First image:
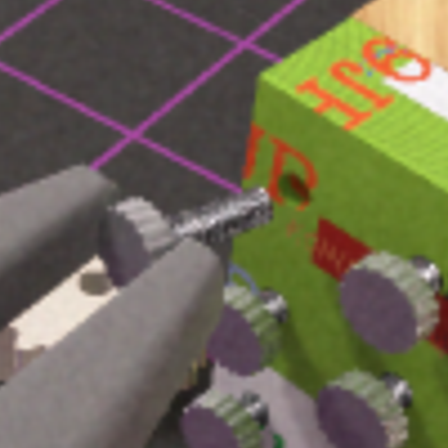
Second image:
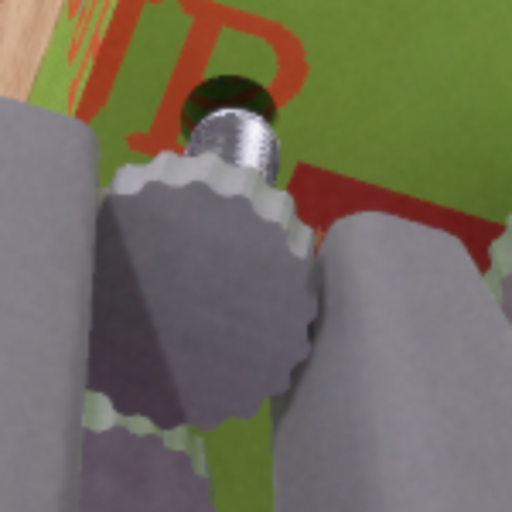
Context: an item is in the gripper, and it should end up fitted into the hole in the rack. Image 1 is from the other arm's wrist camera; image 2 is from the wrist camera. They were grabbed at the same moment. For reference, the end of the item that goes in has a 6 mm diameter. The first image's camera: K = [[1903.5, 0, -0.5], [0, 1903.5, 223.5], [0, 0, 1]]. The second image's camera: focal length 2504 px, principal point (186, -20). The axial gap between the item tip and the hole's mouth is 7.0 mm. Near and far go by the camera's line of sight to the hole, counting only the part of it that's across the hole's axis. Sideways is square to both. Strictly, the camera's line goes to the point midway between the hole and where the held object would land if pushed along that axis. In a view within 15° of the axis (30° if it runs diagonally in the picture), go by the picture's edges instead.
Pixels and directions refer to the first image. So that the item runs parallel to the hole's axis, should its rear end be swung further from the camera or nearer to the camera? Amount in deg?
nearer, 3°
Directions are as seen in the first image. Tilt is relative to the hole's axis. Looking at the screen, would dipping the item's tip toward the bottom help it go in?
No
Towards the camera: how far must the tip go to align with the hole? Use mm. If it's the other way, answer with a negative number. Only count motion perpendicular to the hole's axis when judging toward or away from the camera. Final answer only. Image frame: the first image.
-1
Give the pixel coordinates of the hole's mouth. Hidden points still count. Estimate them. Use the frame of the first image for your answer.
(294, 190)
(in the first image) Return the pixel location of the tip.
(262, 204)
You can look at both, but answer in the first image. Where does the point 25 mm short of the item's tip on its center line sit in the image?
(126, 253)
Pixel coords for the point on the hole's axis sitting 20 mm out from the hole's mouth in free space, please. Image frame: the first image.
(206, 250)
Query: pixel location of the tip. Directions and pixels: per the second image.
(234, 152)
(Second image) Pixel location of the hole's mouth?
(228, 119)
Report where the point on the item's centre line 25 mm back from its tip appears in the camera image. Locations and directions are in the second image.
(183, 302)
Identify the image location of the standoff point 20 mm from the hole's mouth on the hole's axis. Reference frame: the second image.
(249, 268)
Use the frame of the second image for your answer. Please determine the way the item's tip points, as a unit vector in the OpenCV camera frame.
[0.13, -0.26, 0.96]
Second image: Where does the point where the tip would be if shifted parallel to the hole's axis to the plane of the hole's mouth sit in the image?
(228, 104)
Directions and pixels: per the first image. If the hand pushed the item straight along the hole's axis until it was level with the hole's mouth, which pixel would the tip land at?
(292, 184)
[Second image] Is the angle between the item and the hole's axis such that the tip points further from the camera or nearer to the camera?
further
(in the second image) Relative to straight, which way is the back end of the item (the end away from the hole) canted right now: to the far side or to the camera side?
Camera side
